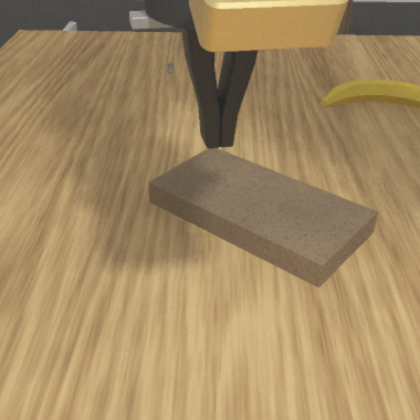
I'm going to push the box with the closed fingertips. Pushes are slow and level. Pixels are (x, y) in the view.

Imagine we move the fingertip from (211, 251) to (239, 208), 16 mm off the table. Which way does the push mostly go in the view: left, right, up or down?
up

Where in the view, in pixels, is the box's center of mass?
(257, 206)

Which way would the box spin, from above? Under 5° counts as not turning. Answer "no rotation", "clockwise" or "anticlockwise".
clockwise
